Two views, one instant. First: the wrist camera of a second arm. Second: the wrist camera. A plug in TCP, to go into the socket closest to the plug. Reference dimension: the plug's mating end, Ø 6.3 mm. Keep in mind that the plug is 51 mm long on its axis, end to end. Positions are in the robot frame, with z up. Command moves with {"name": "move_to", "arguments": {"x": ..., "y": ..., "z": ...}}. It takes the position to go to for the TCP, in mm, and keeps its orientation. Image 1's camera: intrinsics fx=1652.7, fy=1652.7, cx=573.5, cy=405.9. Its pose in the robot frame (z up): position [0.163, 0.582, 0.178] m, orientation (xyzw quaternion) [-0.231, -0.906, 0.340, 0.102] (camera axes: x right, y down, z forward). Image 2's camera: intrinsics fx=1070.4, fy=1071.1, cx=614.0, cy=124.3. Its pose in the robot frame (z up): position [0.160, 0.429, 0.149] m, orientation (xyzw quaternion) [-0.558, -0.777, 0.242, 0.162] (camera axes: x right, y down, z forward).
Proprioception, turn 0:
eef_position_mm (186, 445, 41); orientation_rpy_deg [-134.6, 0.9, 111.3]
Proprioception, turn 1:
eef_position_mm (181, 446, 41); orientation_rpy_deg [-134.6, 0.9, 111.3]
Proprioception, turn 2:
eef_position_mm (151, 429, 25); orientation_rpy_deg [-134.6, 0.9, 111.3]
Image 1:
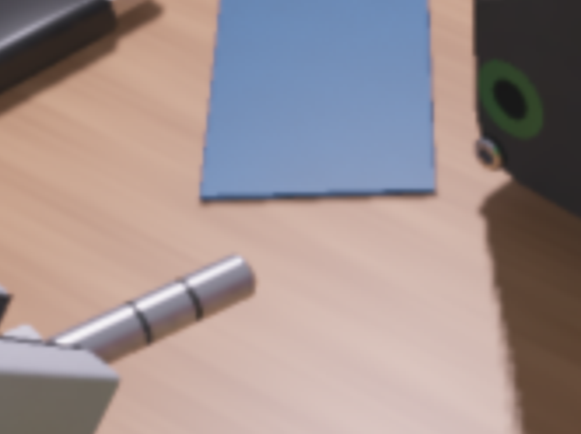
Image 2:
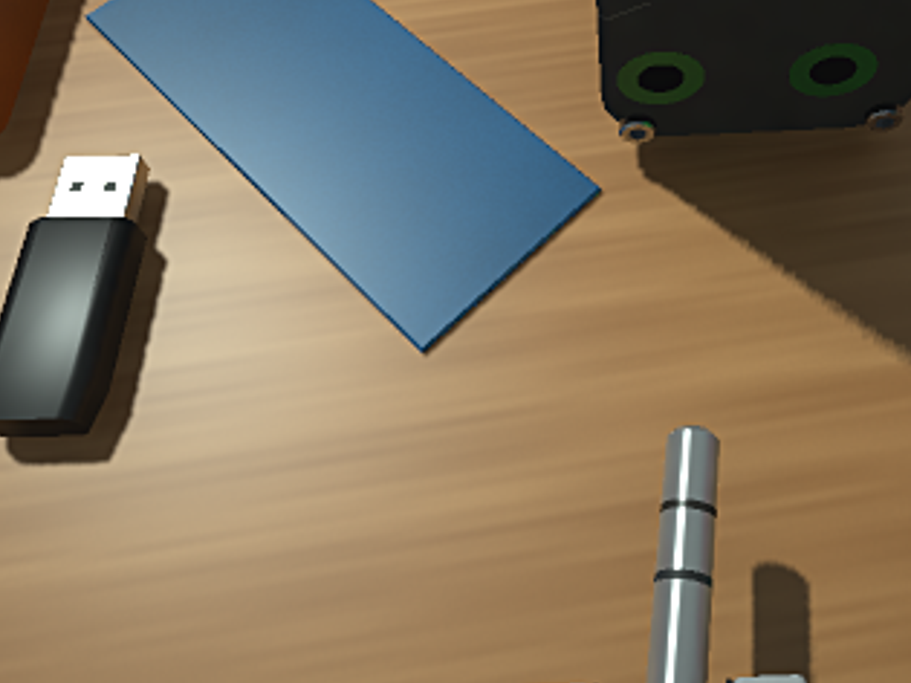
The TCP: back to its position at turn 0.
{"name": "move_to", "arguments": {"x": 186, "y": 445, "z": 41}}

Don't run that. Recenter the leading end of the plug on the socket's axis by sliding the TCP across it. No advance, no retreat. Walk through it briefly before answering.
Now at (151, 429, 25)
Move by (0, 0, -3)
x: 151 + 0 = 151
y: 429 + 0 = 429
z: 25 - 3 = 22
Final answer: {"name": "move_to", "arguments": {"x": 151, "y": 429, "z": 22}}
